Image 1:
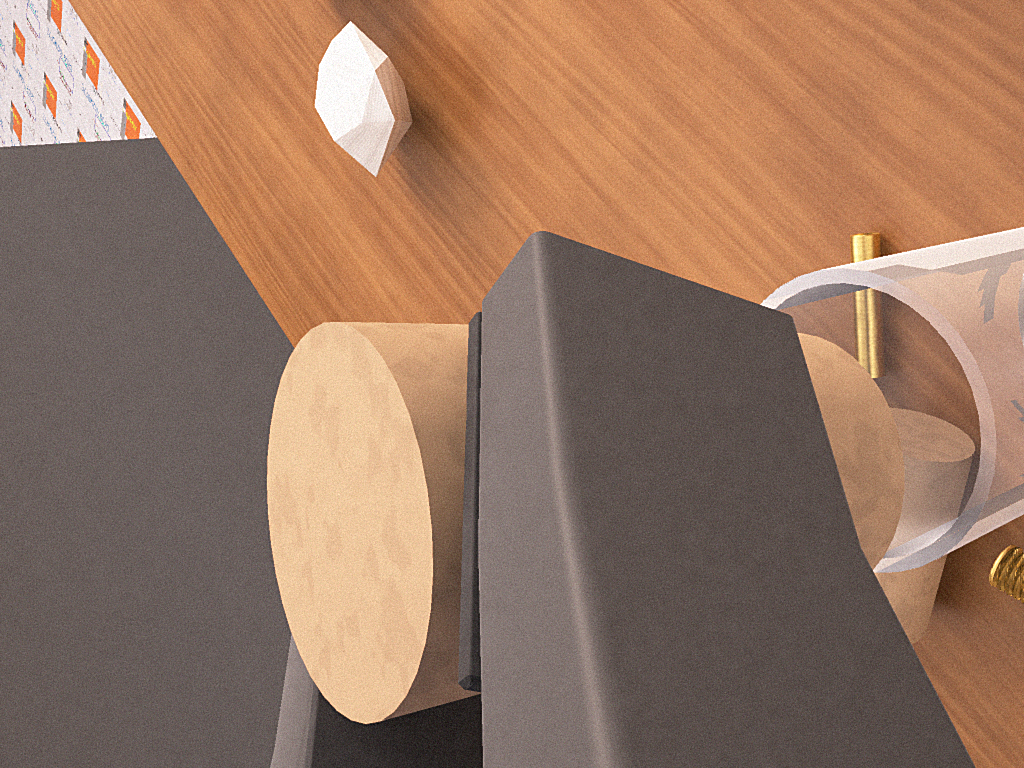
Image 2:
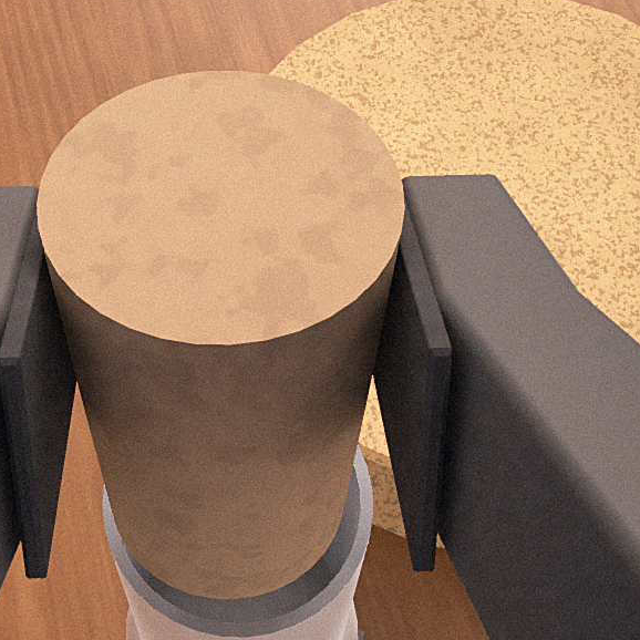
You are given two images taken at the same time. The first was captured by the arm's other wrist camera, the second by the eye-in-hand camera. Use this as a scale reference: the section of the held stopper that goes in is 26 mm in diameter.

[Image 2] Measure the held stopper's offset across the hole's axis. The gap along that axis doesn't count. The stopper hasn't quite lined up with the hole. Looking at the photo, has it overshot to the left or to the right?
It has overshot to the left.

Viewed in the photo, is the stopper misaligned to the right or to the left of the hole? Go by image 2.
Left

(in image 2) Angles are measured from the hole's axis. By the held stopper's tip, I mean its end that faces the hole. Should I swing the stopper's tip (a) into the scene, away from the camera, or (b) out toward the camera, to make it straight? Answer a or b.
a

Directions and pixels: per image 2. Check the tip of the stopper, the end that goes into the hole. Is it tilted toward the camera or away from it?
Toward the camera

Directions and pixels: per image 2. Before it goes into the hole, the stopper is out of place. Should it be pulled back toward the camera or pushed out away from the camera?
Pushed out

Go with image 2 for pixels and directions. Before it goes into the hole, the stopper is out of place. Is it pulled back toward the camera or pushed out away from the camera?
Pulled back

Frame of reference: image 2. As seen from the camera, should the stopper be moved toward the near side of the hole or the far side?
far
